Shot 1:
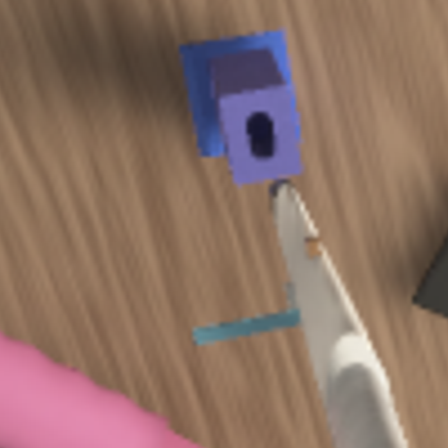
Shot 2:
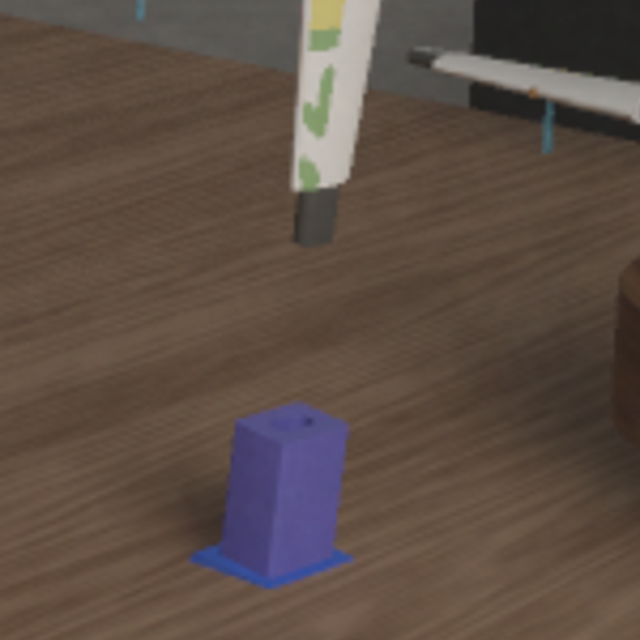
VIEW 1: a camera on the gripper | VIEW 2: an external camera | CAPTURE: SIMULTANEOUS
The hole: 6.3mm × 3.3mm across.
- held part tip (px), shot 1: [283, 201]
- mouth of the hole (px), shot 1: [261, 135]
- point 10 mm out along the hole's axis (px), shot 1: [270, 162]
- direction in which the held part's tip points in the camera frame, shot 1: [-0.19, -0.41, 0.89]
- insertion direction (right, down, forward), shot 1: [-0.19, -0.41, 0.89]
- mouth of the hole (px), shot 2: [292, 423]
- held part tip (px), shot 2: [312, 240]
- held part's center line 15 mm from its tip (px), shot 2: [327, 121]
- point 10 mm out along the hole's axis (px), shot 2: [301, 346]
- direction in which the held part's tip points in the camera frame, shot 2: [-0.12, 0.93, 0.34]
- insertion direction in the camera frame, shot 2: [-0.12, 0.93, 0.34]
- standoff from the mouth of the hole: 23 mm
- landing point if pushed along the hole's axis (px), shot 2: [290, 422]
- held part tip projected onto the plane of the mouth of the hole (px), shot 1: [259, 136]
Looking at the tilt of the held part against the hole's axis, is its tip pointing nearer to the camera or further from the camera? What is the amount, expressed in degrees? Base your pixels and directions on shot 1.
0.1° nearer
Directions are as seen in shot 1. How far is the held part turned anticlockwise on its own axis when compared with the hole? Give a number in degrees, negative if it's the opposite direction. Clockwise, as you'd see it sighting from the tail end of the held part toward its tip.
0.0
